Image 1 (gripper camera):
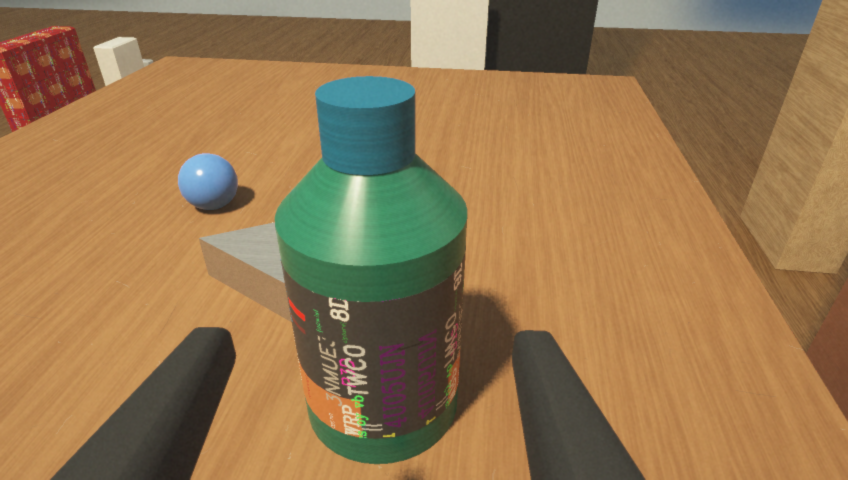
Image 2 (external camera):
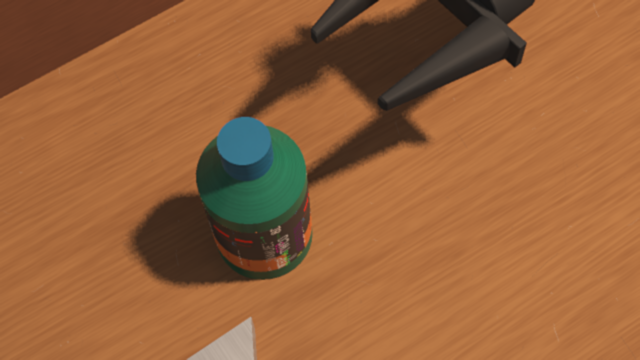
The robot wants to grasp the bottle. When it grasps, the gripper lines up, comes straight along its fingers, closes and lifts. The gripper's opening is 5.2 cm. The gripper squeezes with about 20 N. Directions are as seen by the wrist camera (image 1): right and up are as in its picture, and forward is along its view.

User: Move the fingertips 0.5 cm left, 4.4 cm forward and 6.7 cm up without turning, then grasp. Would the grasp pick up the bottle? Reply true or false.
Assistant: false

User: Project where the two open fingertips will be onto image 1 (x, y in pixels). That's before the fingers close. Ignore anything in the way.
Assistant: [273, 60] and [467, 61]

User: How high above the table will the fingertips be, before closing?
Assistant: 13.7 cm

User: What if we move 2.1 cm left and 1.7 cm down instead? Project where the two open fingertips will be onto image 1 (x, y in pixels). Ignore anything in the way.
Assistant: [121, 437] and [400, 441]

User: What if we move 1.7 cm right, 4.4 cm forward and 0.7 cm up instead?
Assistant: [354, 286] and [549, 288]

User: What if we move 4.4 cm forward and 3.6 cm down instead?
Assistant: [291, 446] and [486, 448]

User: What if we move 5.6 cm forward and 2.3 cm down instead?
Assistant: [303, 385] and [482, 387]
